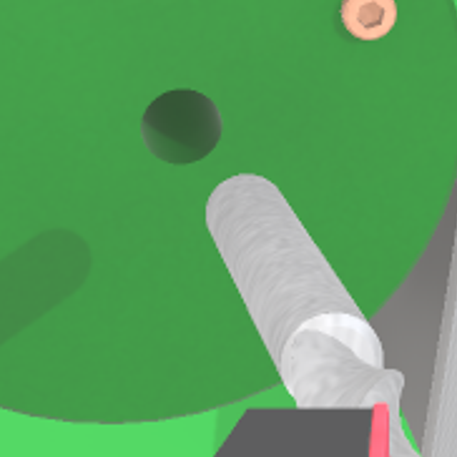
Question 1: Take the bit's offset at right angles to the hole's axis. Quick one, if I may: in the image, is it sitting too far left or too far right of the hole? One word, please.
right
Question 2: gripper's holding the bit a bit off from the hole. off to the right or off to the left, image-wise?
to the right
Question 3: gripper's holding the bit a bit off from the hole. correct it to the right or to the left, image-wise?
to the left
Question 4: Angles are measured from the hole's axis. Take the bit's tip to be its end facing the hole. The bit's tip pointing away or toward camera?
away
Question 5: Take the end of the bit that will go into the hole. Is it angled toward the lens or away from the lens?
Away from the lens
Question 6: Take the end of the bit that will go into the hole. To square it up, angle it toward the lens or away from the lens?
Toward the lens
